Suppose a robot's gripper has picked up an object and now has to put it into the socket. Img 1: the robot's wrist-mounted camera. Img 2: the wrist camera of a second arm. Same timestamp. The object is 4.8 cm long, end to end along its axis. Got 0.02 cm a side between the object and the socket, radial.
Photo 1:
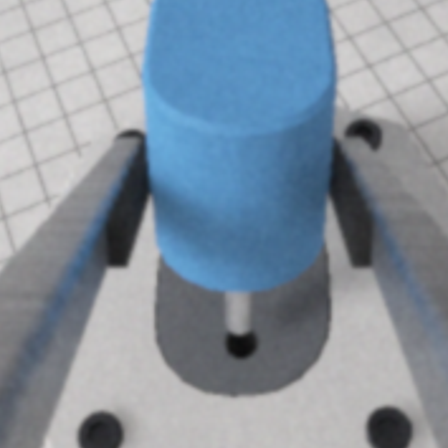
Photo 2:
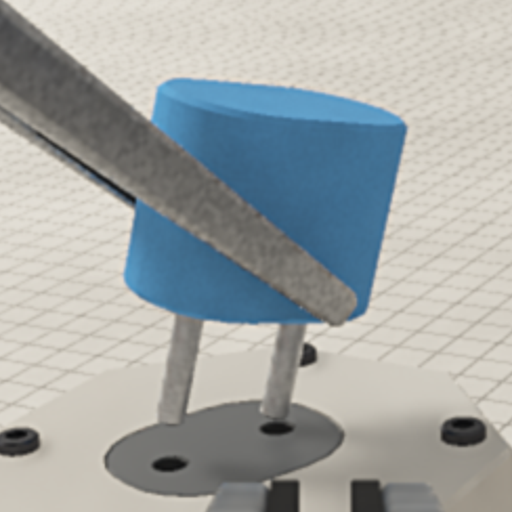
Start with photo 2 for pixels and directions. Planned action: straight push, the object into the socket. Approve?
No. Tilt the object's upper end 15 deg left and 3 deg towards the camera, pivoting on its bottom. Then push it straight in.
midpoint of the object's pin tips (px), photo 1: (239, 274)
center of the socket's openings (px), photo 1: (242, 286)
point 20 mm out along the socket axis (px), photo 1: (229, 229)
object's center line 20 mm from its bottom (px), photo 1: (239, 186)
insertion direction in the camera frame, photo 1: [0.10, 0.62, 0.78]
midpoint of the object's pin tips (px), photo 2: (222, 418)
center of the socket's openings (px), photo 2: (225, 445)
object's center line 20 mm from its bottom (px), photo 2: (248, 291)
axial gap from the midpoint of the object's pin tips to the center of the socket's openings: 4.3 mm
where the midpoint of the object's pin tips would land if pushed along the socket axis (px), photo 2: (225, 445)
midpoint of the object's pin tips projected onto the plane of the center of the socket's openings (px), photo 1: (242, 286)
